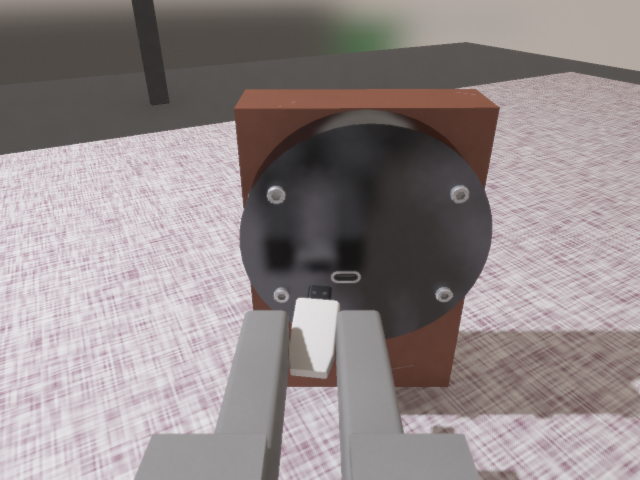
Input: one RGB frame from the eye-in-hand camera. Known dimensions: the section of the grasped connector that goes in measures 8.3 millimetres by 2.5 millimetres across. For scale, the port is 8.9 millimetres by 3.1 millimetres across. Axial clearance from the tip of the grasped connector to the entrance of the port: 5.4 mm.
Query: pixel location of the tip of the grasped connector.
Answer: [320, 287]

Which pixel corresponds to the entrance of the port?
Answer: [345, 277]

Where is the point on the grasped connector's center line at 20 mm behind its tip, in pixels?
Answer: [313, 337]

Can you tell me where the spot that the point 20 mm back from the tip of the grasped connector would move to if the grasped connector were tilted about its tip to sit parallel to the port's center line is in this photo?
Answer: [320, 325]

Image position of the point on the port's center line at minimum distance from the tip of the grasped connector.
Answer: [346, 286]

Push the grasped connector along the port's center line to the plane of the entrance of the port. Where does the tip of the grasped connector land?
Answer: [320, 278]

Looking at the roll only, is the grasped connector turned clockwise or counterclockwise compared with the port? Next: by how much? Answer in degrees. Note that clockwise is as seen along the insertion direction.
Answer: 0°

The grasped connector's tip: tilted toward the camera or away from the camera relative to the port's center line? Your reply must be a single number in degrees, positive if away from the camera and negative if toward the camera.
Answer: -17

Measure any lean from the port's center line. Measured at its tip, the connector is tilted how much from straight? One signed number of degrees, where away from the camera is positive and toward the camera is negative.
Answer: -17°

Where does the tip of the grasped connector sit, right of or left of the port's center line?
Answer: left

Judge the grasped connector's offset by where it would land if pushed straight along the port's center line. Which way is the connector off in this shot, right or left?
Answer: It's off to the left.

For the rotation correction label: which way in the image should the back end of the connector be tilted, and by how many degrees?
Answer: Right, 7°

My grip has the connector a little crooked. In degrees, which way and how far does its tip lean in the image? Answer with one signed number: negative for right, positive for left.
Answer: -7°
